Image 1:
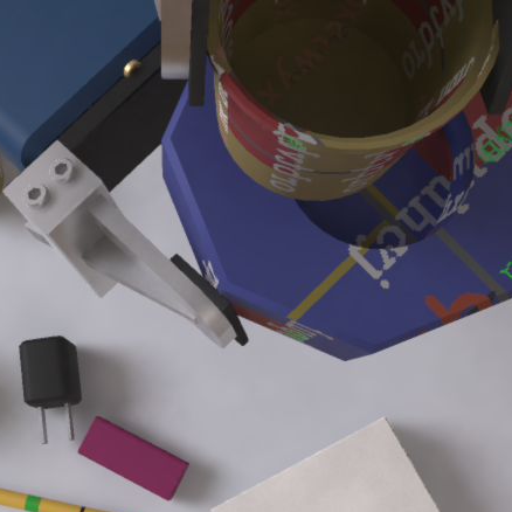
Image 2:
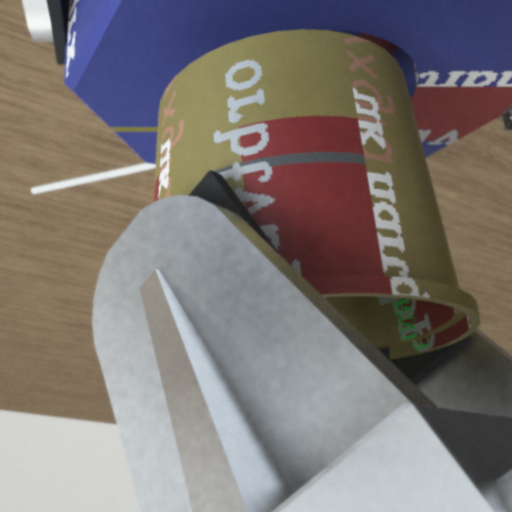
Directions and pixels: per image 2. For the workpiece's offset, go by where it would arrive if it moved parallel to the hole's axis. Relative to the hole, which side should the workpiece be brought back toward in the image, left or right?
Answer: Right
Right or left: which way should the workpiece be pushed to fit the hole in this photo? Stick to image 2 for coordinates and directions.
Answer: It should be pushed to the right.
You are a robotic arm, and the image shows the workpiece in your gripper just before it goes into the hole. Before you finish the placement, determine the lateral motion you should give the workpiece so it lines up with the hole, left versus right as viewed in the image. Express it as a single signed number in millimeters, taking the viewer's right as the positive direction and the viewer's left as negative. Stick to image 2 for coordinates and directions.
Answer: +4 mm
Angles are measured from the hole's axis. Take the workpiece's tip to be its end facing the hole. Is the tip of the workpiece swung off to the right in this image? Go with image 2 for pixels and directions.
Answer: No.
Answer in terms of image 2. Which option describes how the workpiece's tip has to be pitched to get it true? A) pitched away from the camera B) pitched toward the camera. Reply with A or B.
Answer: B
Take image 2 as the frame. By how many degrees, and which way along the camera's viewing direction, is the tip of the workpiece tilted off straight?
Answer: 3° away from the camera
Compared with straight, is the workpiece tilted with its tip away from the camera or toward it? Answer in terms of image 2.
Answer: It's tilted with its tip away from the camera.
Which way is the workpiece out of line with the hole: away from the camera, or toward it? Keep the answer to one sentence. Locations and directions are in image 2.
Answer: It is out of line toward the camera.
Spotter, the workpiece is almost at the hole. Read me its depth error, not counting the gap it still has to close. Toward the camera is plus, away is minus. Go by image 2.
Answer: +16 mm
